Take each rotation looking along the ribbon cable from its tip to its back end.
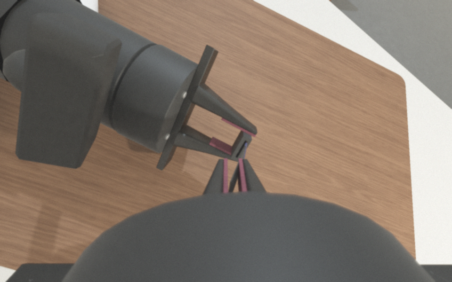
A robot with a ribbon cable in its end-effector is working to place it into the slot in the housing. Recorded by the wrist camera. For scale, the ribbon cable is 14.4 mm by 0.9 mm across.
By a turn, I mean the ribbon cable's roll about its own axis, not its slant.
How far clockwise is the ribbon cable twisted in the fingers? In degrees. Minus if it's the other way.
-8
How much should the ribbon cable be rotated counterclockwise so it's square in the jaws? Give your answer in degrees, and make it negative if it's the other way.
-8
